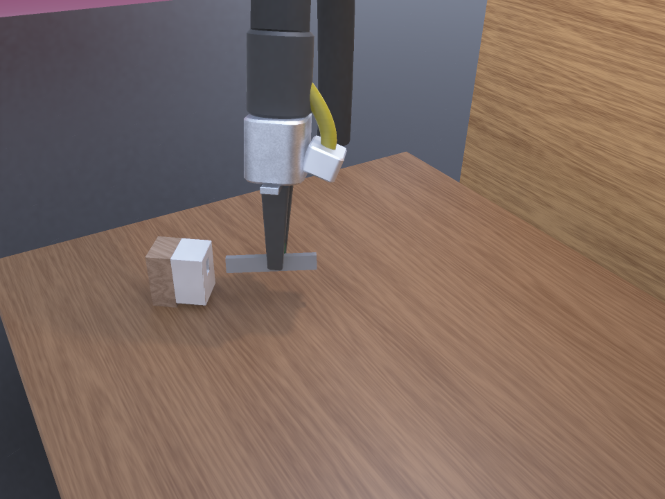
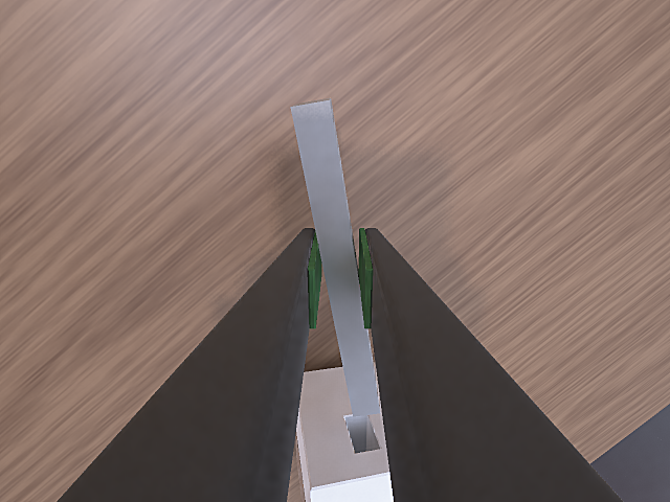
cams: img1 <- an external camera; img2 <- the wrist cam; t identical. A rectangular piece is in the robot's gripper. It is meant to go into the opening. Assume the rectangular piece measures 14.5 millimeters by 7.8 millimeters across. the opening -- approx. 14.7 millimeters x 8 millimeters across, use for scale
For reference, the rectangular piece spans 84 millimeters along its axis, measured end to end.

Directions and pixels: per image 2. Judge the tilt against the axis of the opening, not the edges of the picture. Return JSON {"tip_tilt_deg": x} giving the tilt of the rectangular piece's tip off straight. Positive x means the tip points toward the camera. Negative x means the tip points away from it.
{"tip_tilt_deg": -4}
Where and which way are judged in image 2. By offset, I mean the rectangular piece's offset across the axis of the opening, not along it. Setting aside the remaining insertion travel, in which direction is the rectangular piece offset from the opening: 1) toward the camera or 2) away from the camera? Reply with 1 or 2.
1
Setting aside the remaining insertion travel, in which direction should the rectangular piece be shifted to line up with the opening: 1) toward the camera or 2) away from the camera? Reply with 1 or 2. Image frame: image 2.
2
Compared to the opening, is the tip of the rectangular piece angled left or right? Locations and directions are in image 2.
Right.
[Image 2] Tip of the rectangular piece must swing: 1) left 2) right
1
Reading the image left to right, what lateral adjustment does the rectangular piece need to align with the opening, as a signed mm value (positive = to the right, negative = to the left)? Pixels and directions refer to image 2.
-0.8 mm
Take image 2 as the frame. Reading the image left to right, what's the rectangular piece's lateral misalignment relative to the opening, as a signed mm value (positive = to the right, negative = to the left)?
+0.8 mm
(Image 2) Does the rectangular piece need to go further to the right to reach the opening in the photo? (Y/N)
N
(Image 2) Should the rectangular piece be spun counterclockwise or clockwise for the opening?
Counterclockwise
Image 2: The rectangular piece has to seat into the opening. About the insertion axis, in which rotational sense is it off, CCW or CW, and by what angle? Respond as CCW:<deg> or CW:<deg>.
CW:12
